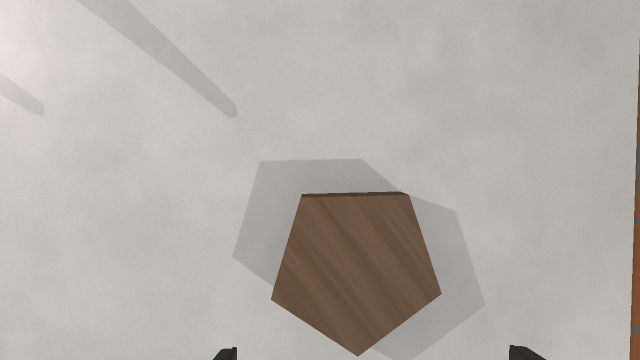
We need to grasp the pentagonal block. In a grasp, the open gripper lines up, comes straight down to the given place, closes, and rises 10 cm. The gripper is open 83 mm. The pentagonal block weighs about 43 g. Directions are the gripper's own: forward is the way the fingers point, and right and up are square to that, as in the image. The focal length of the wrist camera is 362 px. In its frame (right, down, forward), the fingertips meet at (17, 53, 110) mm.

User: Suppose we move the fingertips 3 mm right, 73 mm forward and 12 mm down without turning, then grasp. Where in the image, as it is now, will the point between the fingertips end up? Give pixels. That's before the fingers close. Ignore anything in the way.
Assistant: (354, 298)

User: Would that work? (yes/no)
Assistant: no
